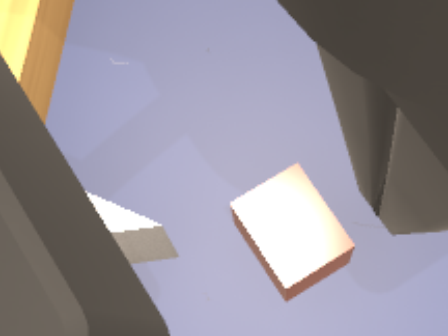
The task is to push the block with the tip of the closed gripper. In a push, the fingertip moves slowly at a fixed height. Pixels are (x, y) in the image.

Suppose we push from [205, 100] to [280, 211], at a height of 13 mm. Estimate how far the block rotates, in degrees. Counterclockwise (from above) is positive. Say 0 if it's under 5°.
0
